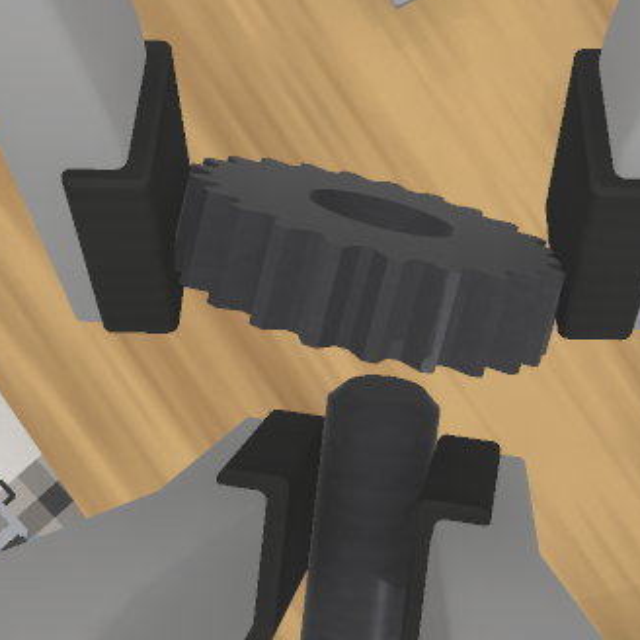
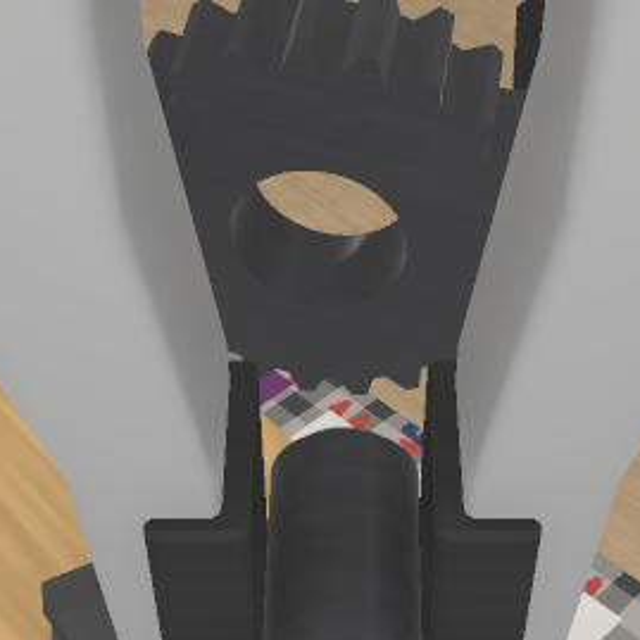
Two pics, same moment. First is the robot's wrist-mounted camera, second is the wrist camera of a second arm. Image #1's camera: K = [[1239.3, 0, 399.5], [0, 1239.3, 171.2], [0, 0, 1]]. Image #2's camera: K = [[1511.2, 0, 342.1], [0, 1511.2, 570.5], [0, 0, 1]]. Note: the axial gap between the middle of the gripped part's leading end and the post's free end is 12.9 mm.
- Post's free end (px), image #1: [385, 388]
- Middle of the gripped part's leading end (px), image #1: [358, 299]
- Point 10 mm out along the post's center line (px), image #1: [396, 300]
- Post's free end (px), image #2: [344, 460]
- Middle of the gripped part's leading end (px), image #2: [318, 241]
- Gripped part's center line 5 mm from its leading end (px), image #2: [327, 201]
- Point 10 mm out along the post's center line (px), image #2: [345, 371]
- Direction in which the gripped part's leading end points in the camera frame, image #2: [-0.15, 0.81, -0.56]
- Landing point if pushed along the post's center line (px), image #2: [315, 358]
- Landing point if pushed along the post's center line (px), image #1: [344, 424]
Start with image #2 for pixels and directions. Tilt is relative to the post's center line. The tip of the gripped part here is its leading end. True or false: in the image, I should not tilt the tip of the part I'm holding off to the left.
True
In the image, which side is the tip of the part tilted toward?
Left
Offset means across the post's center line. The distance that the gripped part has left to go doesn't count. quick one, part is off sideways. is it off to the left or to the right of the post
to the left
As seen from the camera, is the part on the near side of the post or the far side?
near
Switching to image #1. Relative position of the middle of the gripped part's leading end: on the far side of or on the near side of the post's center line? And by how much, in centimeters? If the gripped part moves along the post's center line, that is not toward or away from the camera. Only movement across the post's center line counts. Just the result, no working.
1.2 cm to the near side
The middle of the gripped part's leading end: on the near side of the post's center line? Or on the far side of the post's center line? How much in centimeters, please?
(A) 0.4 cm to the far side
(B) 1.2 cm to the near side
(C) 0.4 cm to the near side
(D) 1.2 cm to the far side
B
